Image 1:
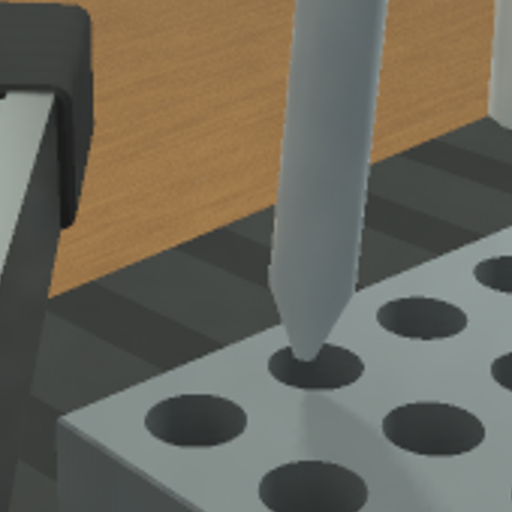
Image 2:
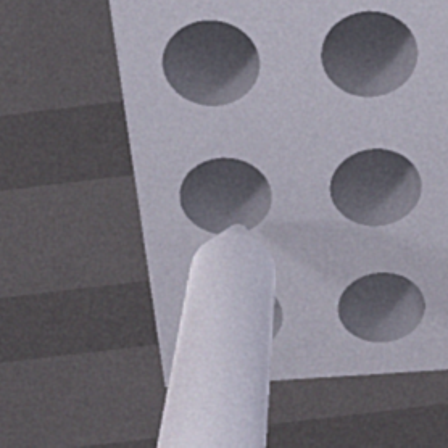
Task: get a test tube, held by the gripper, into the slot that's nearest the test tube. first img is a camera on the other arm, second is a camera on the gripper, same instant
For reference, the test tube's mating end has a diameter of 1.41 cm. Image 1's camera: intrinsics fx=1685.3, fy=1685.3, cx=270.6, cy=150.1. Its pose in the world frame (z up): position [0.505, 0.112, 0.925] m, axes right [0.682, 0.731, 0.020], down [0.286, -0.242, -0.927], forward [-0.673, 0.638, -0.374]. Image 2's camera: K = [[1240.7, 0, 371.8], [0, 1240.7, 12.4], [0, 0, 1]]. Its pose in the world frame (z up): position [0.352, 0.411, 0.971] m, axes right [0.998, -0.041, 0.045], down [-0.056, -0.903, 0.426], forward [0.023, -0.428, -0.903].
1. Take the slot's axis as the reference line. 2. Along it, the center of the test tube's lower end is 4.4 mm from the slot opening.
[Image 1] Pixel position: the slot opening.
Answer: (315, 365)
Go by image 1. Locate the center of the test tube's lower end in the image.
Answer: (304, 356)
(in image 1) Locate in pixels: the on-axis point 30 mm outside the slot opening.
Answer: (321, 202)
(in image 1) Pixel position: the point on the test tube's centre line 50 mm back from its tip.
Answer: (335, 63)
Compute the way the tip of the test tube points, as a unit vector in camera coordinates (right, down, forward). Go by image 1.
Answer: [-0.09, 0.95, 0.31]
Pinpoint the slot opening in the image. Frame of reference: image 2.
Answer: (225, 196)
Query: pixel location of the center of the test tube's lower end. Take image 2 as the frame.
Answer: (238, 233)
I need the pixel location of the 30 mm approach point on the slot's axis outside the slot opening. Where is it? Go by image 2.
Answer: (213, 306)
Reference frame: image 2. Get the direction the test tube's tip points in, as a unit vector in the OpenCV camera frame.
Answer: [-0.04, -0.34, 0.94]
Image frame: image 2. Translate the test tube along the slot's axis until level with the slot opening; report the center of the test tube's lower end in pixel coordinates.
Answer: (239, 218)
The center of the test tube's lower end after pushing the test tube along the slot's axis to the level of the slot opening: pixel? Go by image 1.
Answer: (303, 379)
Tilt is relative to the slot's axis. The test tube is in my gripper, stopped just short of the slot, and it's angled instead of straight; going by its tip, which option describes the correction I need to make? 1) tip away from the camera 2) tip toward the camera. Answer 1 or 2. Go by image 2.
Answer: 2
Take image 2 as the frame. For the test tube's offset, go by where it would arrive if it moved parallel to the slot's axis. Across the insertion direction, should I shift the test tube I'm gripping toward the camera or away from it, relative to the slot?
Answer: I should shift it toward the camera.
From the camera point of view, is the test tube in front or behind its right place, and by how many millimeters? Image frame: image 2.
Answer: Behind, 4 mm
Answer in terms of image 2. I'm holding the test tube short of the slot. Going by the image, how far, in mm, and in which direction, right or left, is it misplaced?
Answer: 3 mm, right
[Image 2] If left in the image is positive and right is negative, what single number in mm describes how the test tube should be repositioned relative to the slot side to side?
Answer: +3 mm
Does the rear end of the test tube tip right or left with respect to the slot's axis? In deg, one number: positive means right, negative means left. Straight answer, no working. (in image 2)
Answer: -1
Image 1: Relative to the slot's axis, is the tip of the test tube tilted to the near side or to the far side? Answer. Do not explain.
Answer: near side
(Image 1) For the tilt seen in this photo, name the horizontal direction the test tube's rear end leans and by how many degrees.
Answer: Right, 4°
